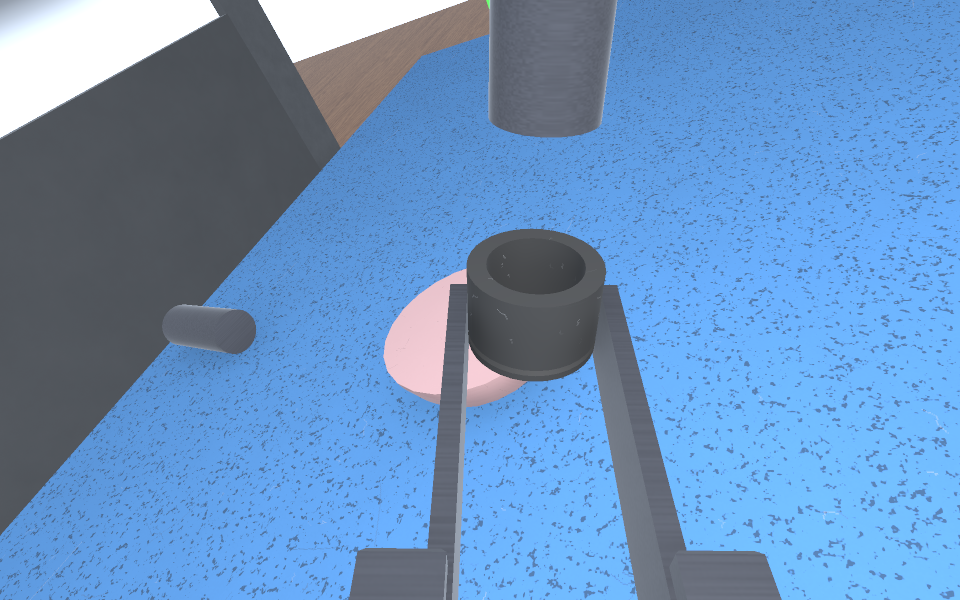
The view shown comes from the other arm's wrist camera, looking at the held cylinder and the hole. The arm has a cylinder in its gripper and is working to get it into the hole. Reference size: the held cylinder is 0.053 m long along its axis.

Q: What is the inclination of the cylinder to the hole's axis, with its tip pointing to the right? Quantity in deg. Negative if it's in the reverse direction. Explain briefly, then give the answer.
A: Tip at (544,117)
20 mm back along its center line: (552,12)
If it were straight, that would be at (551,13)
The difference has a component of 0.4 px to the right
At about 5.3 px/mm, that's 0.4 / 5.3 = 0.1 mm
Its tail end leans asin(0.1 / 20) = 0° that way
Answer: 0

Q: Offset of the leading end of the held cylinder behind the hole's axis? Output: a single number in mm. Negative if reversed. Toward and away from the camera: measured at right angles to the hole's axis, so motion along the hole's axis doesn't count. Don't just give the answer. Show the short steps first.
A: Tip at (544,117), hole at (535,264)
Gap along the axis ≈ 40.4 mm
Pushed straight in, it lands at (534,273)
Its miss has a component of 9.7 px toward the viewer
Scale that way ≈ 2.21 px/mm
Offset = 9.7 / 2.21 = 4.4 mm
Answer: -4.4

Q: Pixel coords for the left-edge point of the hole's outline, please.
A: (486,261)

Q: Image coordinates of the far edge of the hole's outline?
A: (537,238)

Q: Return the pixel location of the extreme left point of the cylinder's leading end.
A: (488,115)

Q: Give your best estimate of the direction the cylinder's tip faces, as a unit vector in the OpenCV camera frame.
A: [-0.01, 0.81, 0.58]

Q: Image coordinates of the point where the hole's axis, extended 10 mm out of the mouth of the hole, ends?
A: (538,231)
